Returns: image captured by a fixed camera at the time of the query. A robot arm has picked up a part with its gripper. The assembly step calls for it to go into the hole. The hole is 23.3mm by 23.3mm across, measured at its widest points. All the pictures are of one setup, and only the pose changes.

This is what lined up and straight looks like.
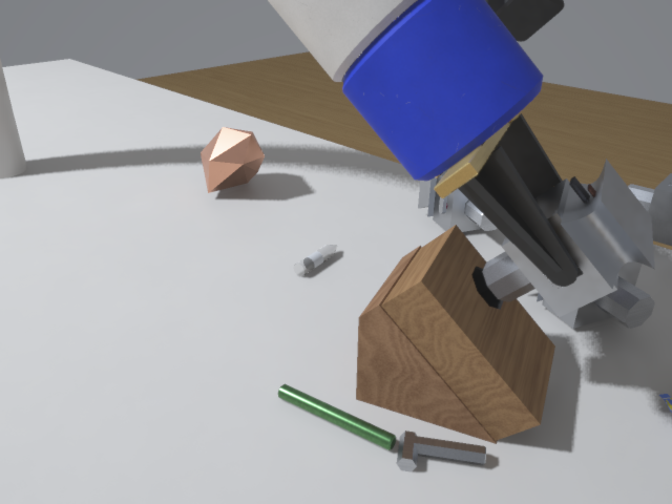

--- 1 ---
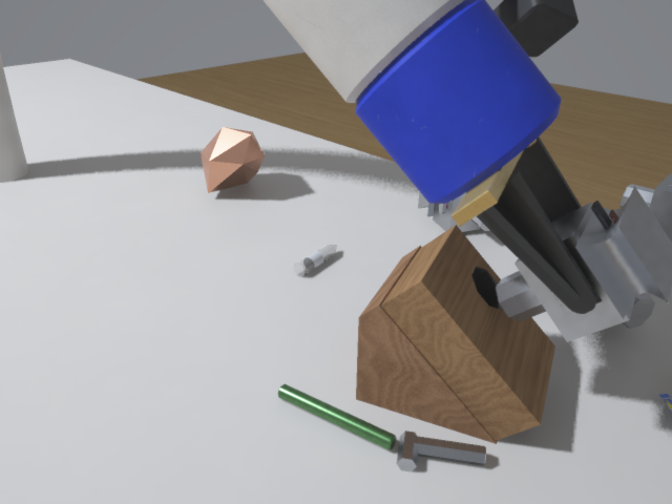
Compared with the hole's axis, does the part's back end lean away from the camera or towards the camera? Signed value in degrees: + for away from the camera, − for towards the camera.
-2
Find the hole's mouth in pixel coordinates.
(488, 287)
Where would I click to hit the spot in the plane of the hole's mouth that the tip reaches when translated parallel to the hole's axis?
(497, 306)
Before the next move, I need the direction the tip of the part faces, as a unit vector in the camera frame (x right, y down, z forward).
[-0.65, 0.41, 0.64]
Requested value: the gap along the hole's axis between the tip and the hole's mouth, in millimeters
7.5 mm

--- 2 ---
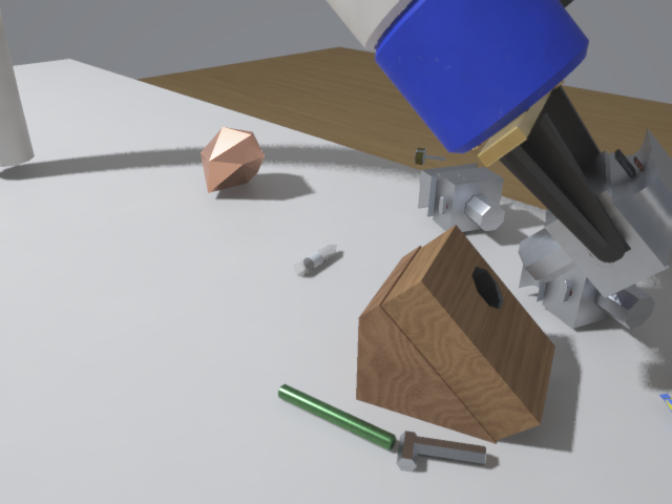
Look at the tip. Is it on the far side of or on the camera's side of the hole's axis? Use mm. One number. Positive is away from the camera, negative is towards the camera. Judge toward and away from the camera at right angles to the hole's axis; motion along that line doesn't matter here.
-0.2
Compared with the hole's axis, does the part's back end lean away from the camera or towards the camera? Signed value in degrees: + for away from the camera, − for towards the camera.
0
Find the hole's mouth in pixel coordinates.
(488, 287)
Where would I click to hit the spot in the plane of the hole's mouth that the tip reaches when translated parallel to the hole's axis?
(487, 287)
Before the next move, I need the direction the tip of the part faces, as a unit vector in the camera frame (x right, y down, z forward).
[-0.65, 0.48, 0.60]
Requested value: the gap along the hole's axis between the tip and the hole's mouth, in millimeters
28.1 mm

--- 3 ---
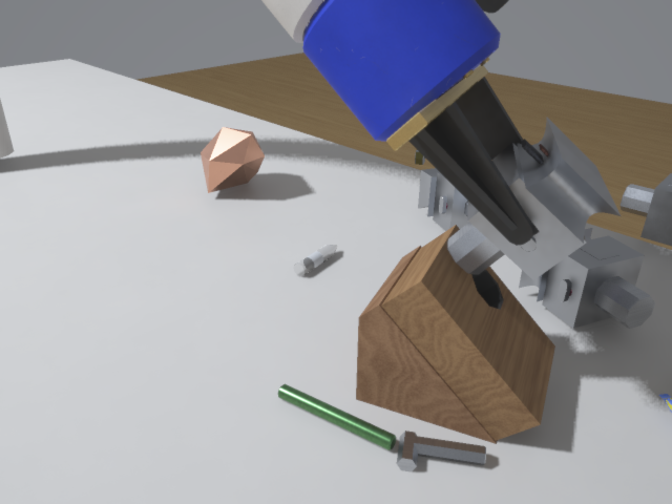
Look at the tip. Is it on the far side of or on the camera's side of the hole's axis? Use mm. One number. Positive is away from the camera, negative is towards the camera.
-11.1
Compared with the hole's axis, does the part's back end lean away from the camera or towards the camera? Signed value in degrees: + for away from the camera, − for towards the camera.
5
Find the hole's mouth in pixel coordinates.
(488, 287)
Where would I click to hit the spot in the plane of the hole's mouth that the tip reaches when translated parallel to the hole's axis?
(459, 259)
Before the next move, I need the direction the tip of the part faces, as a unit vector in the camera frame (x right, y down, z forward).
[-0.63, 0.59, 0.50]
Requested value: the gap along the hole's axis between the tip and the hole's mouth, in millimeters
1.9 mm

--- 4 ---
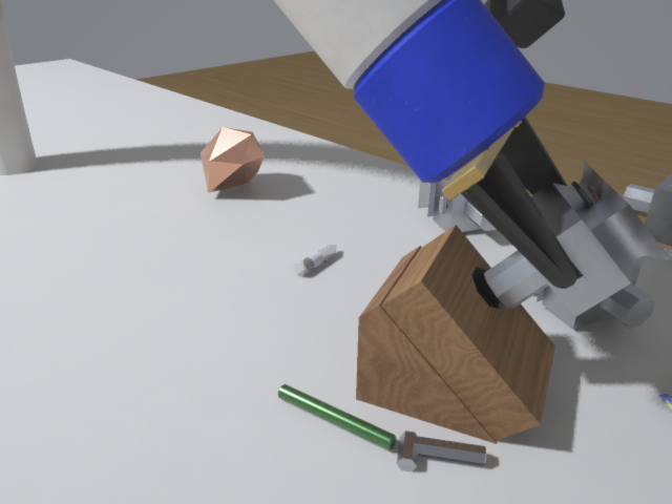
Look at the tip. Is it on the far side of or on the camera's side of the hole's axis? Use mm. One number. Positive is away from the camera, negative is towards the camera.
0.2
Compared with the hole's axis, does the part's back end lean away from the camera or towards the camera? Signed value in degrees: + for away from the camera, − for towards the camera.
16
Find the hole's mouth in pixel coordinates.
(488, 287)
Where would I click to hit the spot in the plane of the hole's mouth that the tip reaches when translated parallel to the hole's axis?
(492, 294)
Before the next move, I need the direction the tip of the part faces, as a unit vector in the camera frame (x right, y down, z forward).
[-0.74, 0.58, 0.35]
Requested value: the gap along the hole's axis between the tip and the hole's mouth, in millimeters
3.4 mm

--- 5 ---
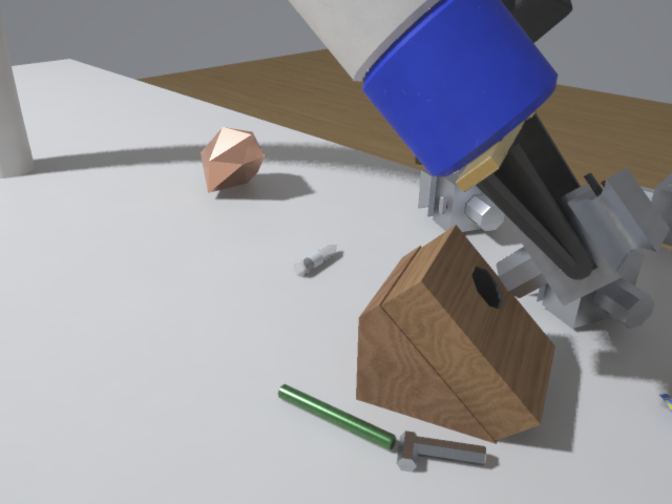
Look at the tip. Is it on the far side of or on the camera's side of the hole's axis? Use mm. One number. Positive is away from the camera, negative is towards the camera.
10.3
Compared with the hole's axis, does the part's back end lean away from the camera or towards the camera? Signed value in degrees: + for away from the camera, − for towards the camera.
1
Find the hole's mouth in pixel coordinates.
(488, 287)
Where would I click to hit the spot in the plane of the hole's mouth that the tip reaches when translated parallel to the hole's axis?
(496, 286)
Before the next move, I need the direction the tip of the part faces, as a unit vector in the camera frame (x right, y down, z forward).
[-0.65, 0.48, 0.59]
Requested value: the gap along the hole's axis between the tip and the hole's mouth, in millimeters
8.6 mm

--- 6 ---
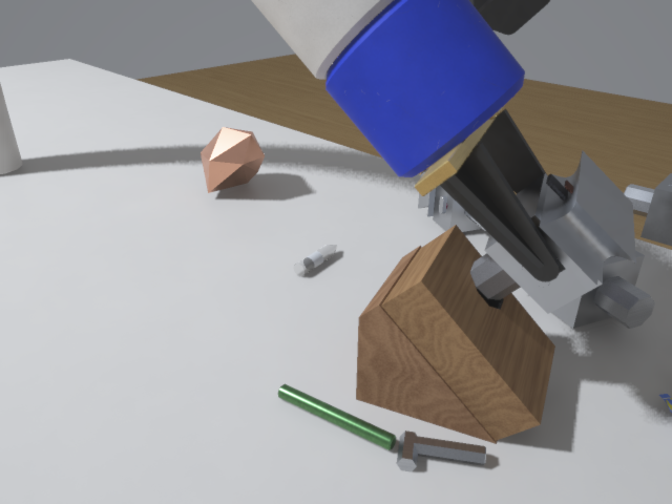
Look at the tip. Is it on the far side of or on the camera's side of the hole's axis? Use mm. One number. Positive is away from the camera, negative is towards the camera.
-1.1
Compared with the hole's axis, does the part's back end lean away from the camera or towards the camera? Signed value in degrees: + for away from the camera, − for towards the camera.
-3
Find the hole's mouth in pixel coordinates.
(488, 287)
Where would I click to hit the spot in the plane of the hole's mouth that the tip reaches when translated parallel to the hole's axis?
(483, 282)
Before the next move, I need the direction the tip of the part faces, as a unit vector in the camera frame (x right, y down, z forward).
[-0.59, 0.51, 0.63]
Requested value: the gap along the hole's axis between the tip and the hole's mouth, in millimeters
1.0 mm
